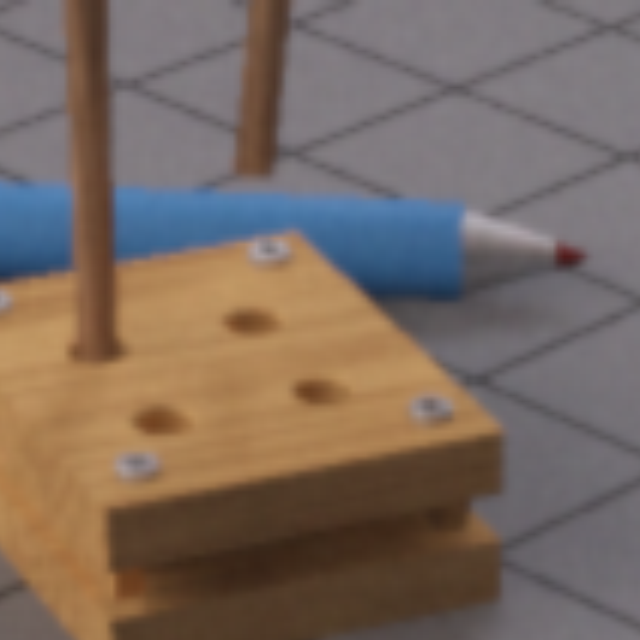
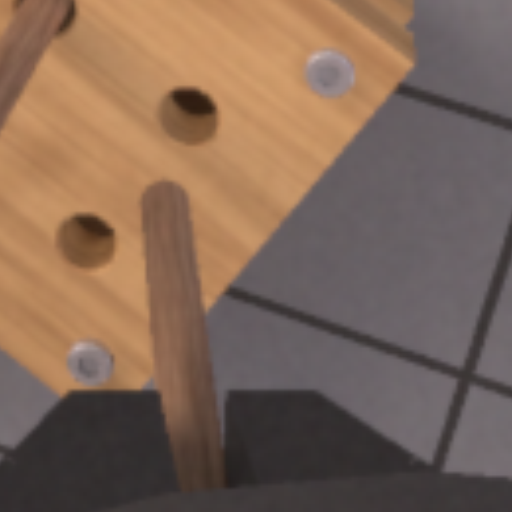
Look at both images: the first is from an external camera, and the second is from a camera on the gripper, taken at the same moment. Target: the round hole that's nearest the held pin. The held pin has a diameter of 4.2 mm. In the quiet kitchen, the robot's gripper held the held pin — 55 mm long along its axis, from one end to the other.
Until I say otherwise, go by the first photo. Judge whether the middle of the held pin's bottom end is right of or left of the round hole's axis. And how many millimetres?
right, 0.1 mm

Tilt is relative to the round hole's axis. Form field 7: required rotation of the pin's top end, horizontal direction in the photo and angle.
Left, 7°

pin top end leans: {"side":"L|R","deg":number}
{"side":"R","deg":7}

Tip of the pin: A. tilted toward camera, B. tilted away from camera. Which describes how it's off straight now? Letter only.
A

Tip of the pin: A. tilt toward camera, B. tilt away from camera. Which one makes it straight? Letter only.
B

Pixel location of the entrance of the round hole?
x=253, y=321

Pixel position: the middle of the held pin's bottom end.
x=253, y=174

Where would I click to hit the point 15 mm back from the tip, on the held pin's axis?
x=268, y=22

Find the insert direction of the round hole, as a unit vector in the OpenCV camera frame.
[-0.03, 0.78, 0.63]

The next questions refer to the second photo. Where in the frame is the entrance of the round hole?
x=188, y=118

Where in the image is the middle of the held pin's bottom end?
x=164, y=200

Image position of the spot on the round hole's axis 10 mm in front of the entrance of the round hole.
x=172, y=168

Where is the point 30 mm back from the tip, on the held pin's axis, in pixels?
x=189, y=434

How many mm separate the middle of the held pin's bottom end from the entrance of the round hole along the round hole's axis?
15.6 mm

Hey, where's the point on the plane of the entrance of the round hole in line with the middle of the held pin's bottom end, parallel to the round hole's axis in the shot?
x=189, y=119

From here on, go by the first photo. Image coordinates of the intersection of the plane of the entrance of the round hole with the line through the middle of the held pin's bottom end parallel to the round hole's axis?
x=255, y=320
